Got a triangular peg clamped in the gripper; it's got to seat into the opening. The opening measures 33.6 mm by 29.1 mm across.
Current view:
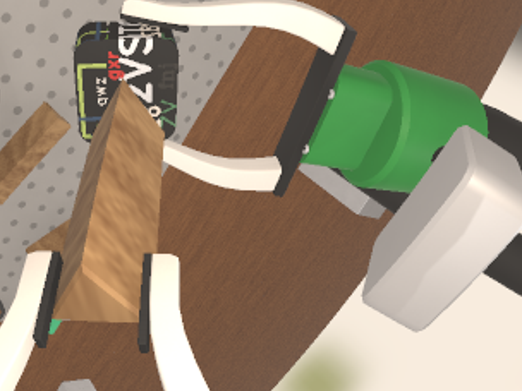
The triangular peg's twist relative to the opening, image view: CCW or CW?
CCW
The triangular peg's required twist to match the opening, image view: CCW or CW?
CW
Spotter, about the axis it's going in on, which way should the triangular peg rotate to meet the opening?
Clockwise
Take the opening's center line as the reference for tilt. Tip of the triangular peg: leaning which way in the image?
Right
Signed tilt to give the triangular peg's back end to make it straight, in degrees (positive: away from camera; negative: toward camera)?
-2°
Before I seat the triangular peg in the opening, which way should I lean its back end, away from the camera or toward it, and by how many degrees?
Toward the camera, by 2 degrees.
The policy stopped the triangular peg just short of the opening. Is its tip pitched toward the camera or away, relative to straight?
Its tip is pitched toward the camera.
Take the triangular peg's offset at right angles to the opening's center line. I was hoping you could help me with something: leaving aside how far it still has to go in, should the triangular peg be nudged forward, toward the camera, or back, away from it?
back
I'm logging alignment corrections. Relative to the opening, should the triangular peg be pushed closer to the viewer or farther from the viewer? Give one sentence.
It should be pushed farther from the viewer.
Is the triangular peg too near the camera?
Yes
